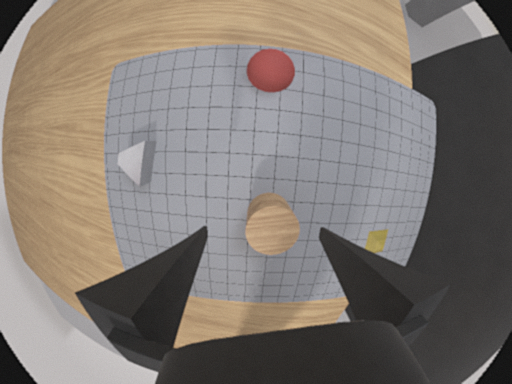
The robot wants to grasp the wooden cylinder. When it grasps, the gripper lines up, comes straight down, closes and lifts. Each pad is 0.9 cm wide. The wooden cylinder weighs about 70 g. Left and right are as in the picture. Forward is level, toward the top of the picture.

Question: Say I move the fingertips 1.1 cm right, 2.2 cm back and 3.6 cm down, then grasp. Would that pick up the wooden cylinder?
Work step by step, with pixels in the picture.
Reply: Open fingertips: (229, 235) and (314, 235)
Their height above the table: 5.4 cm
Way in: clear.
Between the pads: nothing. They close 0.2 cm short of it.
Answer: No
